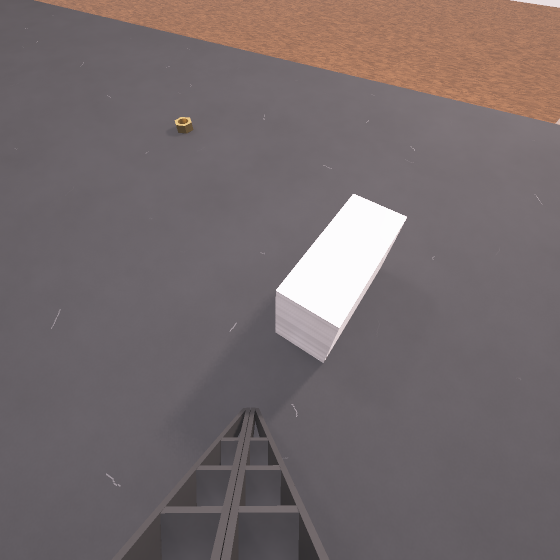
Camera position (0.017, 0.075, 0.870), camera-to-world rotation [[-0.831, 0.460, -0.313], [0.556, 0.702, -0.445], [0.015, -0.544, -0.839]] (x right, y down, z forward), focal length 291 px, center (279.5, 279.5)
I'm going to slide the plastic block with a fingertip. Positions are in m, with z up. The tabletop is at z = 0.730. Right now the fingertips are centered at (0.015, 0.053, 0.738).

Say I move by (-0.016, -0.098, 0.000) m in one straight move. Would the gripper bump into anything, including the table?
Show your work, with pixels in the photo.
Path of the gripper's tip: (250, 413) to (188, 243)
Height above the table: 0.008 m to 0.008 m
Nothing is in the way.
Answer: No

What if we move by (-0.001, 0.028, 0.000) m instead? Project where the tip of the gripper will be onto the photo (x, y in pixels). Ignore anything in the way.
(291, 478)
